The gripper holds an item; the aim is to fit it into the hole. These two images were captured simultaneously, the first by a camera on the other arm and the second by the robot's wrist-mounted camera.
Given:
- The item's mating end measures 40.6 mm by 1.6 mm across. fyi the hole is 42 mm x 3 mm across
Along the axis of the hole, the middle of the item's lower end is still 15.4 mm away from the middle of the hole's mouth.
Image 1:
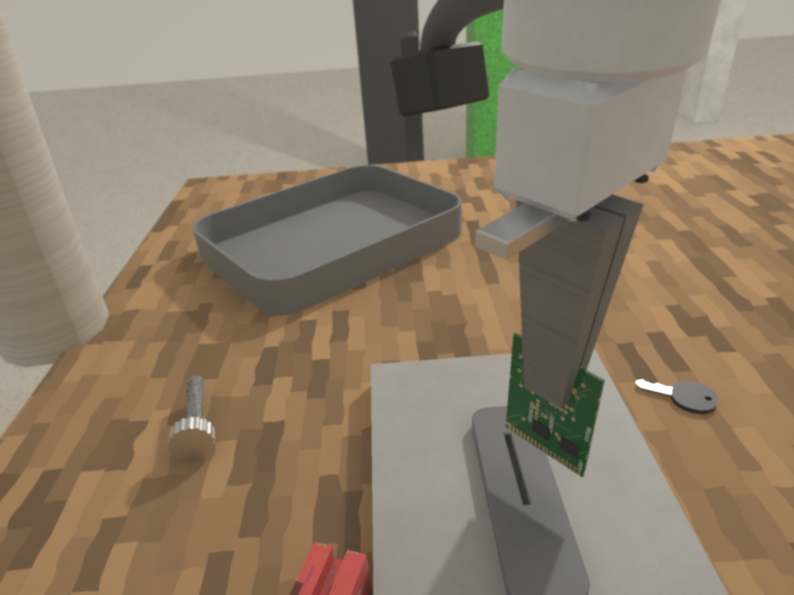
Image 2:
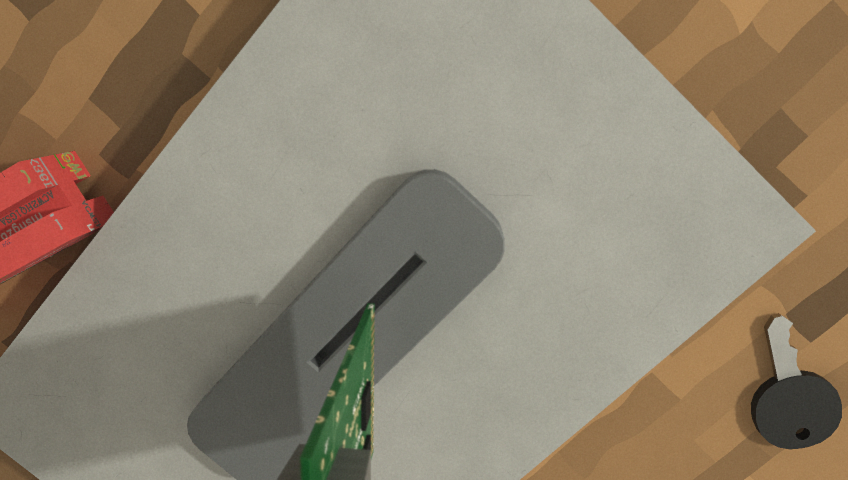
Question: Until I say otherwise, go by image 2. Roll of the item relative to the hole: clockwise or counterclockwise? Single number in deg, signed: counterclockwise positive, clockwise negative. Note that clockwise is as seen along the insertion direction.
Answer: 41
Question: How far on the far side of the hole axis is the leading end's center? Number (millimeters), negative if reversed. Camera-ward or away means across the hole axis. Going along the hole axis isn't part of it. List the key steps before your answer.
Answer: Image 2: leading end at (370,380), hole at (364,313)
Image 1: leading end at (543,450), hole at (516,466)
Let g be the gap along the axis, d the offset away from image 2's camera, and s the offset to the right in image 2
s ≈ 7.1 mm
In image 2 it looks 14.1 mm out along the axis: 0.41 g + 0.91 d - 0.05 s = 14.1
In image 1 it looks 8.3 mm out along the axis: 0.66 g - 0.58 d + 0.47 s = 8.3
Solving: g = 15.4 mm, d = 9.0 mm
So: 9.0
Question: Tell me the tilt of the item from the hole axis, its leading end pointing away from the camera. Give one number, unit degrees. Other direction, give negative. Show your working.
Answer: If it were straight, the item would be seen about 29° from end-on
It's seen about 32° from end-on
Its tail end leans 32 - 29 = 3° away from the camera, so its leading end points toward the camera
So: -3
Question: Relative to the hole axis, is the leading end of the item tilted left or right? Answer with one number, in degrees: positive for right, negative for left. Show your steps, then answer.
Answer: Leading end at (370,380)
20 mm back along its center line: (354,430)
If it were straight, that would be at (356,426)
The difference has a component of 0.9 px left
At about 4.75 px/mm, that's 0.9 / 4.75 = 0.2 mm
Its tail end leans asin(0.2 / 20) = 1° that way, so its leading end points right
So: 1
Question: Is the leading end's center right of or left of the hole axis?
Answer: right
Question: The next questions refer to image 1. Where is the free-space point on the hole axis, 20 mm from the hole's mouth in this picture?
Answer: (518,435)
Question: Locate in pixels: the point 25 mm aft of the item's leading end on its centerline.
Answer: (548,411)
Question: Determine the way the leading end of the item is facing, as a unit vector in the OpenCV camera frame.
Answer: [0.05, 0.81, 0.58]
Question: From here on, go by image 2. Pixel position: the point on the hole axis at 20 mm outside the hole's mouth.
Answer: (351,346)
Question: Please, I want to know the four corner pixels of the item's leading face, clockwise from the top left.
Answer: (367,303), (374,303), (373,450), (367,450)
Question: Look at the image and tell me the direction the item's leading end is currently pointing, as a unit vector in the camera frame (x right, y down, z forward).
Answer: [0.11, -0.30, 0.95]
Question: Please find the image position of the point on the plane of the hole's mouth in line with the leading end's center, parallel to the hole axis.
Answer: (379,352)
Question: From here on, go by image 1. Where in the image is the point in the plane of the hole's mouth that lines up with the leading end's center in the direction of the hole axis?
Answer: (540,474)
